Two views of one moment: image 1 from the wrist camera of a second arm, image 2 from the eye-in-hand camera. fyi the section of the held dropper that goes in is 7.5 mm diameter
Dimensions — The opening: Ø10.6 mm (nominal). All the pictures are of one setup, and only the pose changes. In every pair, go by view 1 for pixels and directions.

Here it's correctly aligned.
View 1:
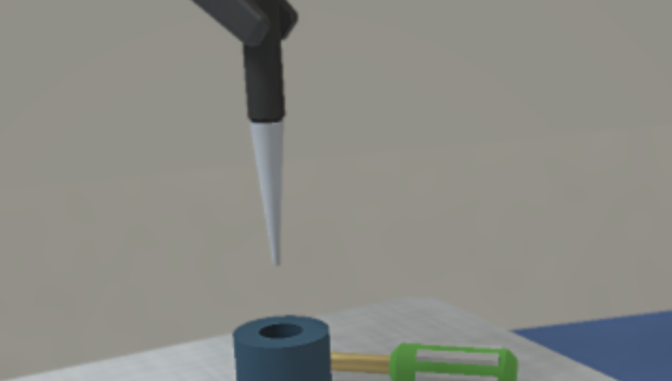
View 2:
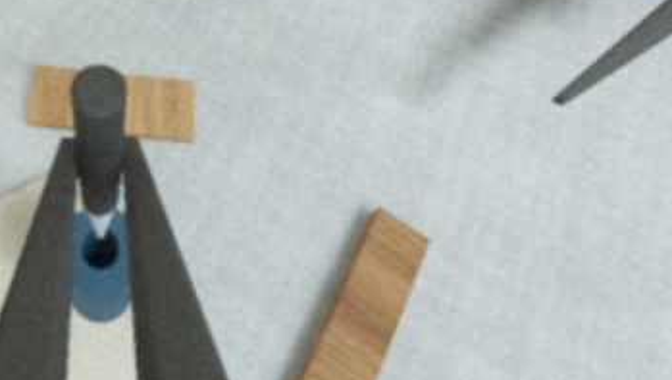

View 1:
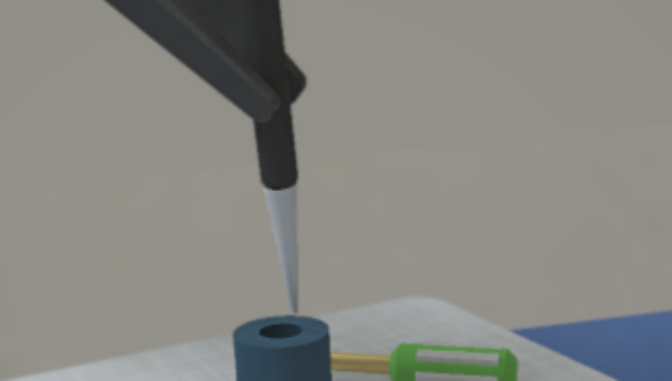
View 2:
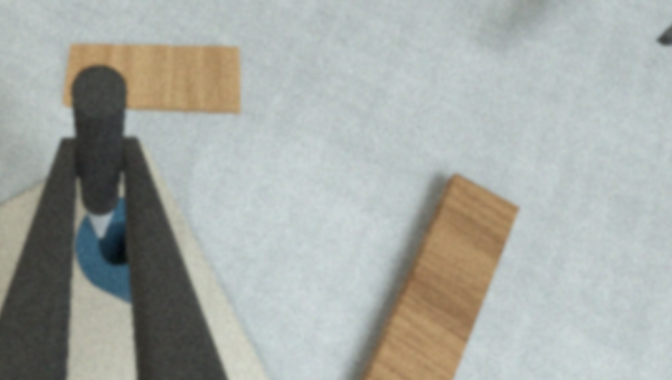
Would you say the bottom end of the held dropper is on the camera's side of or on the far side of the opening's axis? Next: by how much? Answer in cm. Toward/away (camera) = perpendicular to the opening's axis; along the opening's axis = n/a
Far side, 0.24 cm

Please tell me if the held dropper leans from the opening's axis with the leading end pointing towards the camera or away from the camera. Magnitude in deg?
Away, 11°

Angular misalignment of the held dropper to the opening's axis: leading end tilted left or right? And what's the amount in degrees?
Right, 3°

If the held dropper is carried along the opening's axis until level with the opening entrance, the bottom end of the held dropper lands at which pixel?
(296, 326)

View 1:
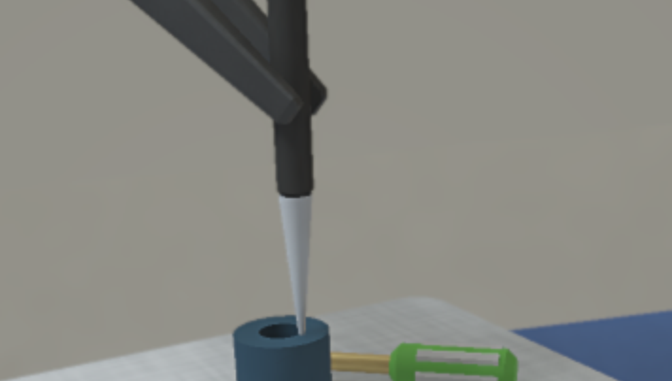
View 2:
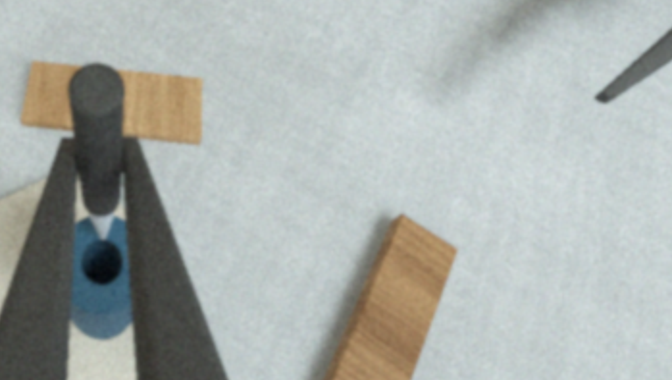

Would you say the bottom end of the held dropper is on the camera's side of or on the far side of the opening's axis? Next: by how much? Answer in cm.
Camera's side, 0.34 cm

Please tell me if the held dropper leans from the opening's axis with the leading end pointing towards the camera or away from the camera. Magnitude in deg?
0°

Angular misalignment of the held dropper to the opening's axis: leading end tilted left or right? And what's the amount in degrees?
Left, 1°

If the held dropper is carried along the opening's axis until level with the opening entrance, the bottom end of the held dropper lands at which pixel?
(302, 334)

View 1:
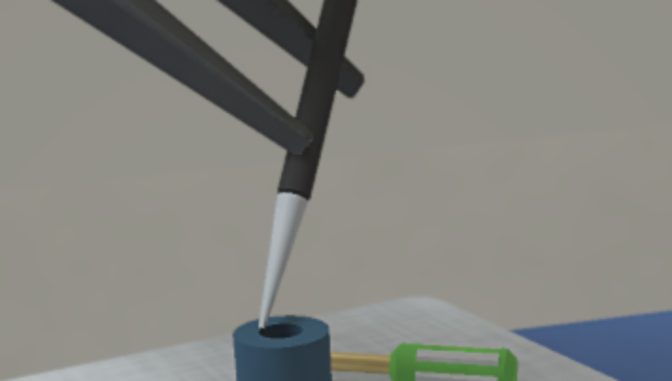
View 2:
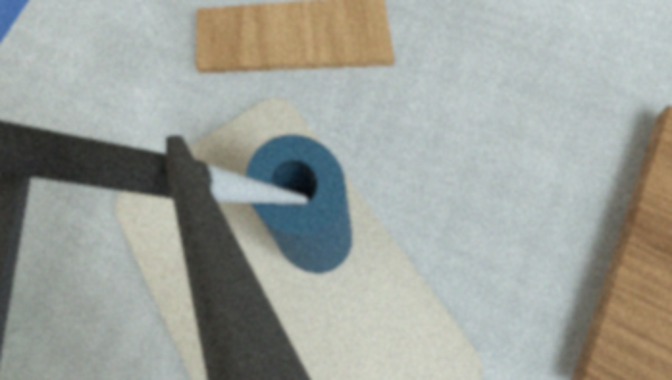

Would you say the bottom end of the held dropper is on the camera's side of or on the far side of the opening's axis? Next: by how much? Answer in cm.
Far side, 0.12 cm

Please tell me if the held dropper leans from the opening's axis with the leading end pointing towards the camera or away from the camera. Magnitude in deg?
Towards, 31°

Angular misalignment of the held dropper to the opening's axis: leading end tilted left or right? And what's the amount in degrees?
Left, 17°

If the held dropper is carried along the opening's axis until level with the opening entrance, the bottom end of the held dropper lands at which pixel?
(261, 330)

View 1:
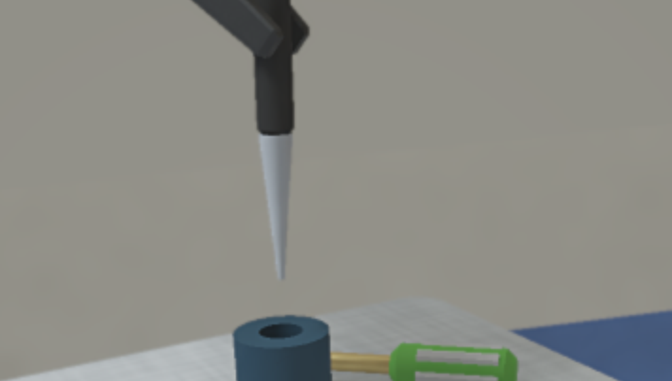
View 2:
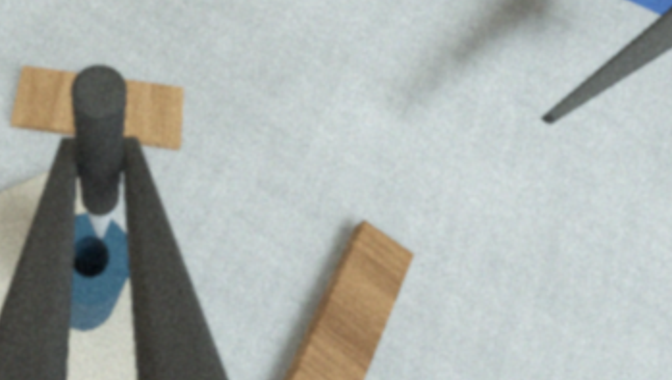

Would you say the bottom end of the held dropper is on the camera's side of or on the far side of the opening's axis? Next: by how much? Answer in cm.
Camera's side, 0.32 cm

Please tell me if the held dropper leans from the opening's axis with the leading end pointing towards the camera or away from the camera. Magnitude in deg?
Towards, 3°

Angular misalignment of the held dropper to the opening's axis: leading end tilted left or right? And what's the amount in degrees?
Left, 2°

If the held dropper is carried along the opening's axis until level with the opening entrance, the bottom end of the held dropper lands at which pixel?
(285, 335)

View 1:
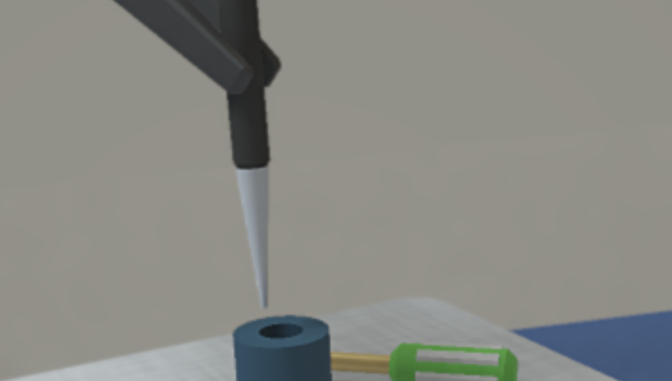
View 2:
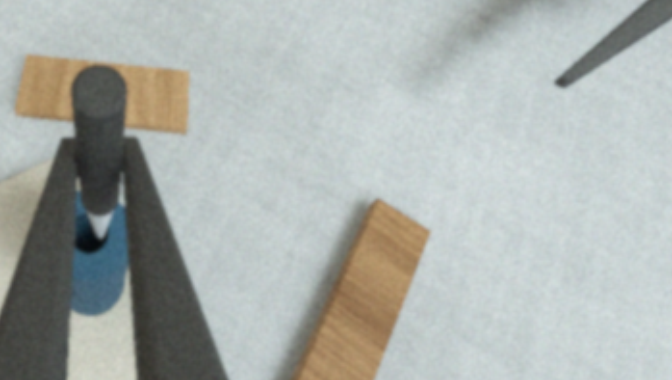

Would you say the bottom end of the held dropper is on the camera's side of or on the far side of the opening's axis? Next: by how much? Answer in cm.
Camera's side, 0.13 cm

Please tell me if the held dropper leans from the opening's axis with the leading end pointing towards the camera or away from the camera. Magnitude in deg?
Towards, 1°

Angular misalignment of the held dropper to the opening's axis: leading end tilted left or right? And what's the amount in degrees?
Right, 1°

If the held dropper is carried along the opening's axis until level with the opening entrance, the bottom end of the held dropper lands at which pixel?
(266, 333)
